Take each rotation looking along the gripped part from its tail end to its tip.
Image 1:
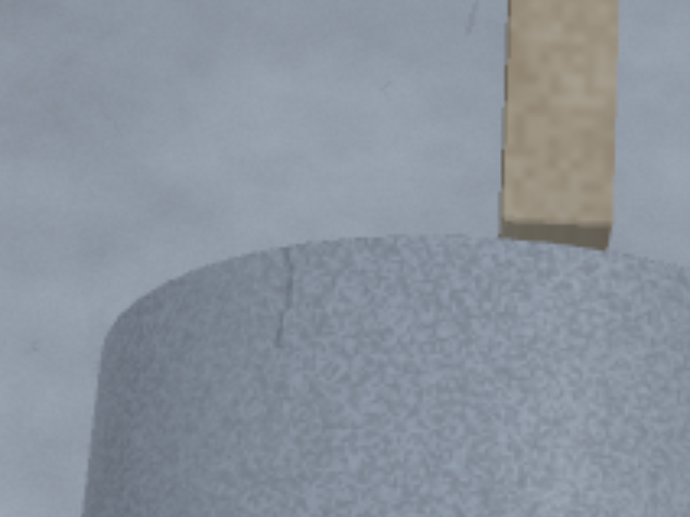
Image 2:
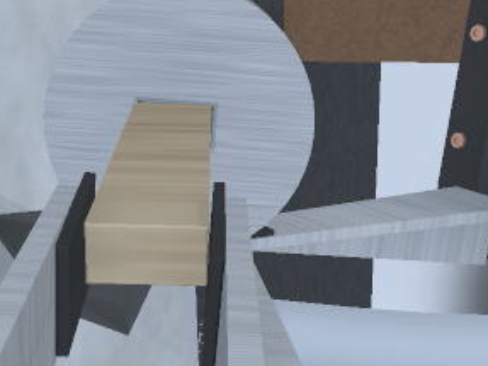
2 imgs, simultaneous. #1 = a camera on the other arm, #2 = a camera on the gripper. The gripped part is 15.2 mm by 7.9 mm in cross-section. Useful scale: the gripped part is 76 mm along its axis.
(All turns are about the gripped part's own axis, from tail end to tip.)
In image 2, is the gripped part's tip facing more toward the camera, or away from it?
away

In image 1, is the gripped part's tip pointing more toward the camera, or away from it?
toward
